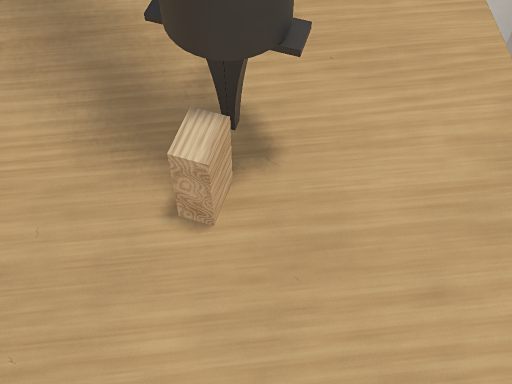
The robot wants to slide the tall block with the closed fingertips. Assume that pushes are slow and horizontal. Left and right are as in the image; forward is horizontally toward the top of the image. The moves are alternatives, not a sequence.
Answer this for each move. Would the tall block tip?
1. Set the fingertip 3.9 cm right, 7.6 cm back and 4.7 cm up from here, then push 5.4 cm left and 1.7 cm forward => Yes
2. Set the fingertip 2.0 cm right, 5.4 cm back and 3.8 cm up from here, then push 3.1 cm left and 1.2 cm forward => Yes
